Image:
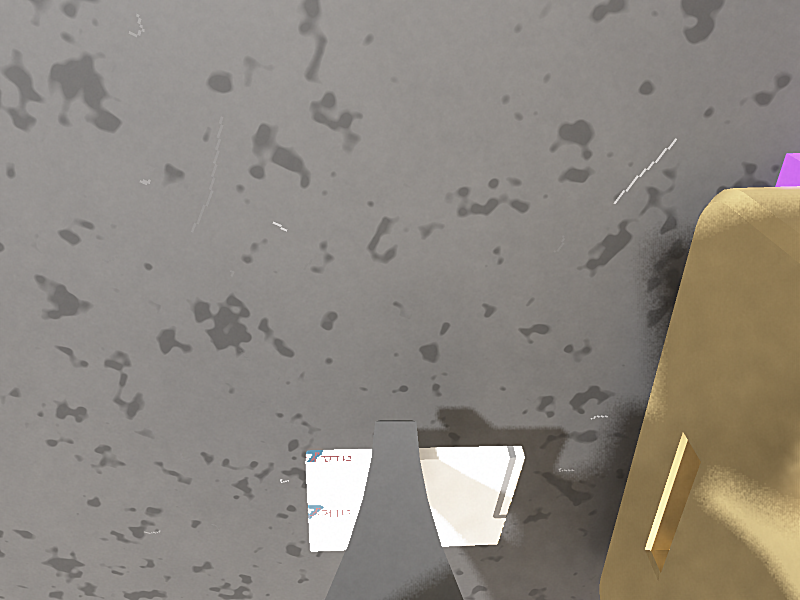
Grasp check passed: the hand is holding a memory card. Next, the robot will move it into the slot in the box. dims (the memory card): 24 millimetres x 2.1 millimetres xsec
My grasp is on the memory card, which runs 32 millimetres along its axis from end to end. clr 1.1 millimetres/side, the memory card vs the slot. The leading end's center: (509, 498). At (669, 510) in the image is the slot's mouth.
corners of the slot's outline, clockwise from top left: (683, 438), (697, 461), (657, 574), (647, 550)
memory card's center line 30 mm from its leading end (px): (321, 504)
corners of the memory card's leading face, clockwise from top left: (522, 445), (525, 457), (498, 544), (495, 533)
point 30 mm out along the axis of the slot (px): (474, 517)
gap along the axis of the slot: 23.8 mm
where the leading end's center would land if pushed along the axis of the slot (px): (656, 493)
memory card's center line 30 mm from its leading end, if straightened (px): (322, 505)
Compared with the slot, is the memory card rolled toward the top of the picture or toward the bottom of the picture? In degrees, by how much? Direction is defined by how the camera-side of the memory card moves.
down, 6°
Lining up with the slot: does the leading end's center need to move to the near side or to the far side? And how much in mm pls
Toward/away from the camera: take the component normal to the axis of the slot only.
near side, 3.9 mm
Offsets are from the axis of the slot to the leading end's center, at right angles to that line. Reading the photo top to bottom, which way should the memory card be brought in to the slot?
Toward the bottom
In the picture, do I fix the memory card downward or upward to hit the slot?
Fix it downward in the picture.
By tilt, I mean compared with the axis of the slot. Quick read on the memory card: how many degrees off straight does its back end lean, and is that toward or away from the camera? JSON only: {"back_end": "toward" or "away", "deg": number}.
{"back_end": "toward", "deg": 6}
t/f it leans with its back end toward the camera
true
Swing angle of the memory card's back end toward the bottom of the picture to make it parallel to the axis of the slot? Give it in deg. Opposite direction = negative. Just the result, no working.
0
